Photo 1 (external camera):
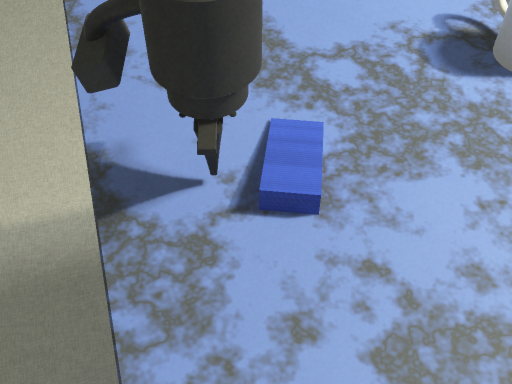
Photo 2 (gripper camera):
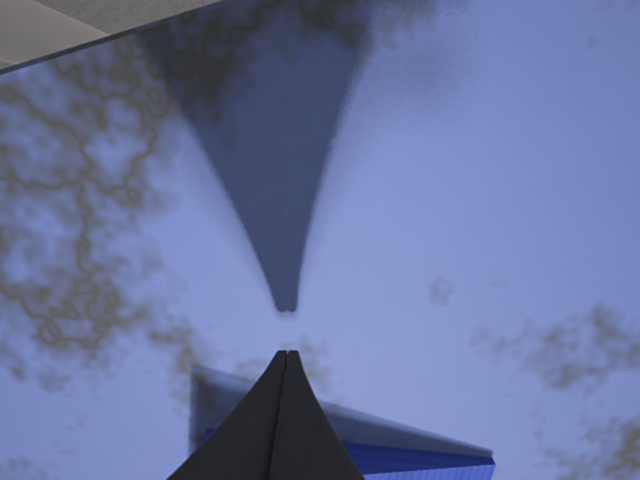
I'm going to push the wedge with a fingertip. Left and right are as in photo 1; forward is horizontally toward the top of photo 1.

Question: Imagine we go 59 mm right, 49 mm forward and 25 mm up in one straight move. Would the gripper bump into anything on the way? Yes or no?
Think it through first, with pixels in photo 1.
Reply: Path of the gripper's tip: (213, 172) to (288, 108)
Height above the table: 10 mm to 35 mm
Nothing is in the way.
Answer: No
